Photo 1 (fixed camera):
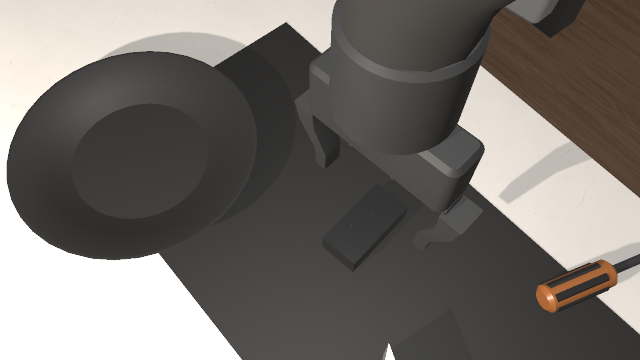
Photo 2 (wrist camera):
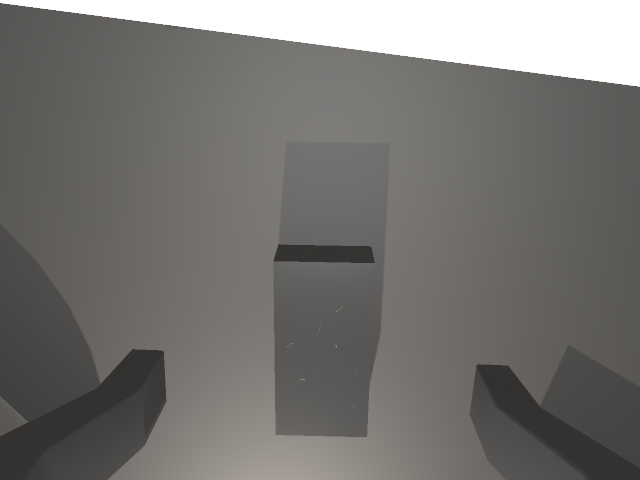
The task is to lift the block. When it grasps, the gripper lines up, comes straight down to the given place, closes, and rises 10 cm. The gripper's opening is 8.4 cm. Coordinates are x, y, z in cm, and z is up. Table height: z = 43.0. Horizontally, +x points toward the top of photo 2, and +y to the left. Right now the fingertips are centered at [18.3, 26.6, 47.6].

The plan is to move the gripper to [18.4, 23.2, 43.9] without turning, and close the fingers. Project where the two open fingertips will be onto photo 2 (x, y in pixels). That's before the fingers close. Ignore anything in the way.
[299, 316] and [550, 327]

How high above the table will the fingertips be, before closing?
0.9 cm

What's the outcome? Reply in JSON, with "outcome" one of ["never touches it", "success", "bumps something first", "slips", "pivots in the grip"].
{"outcome": "bumps something first"}
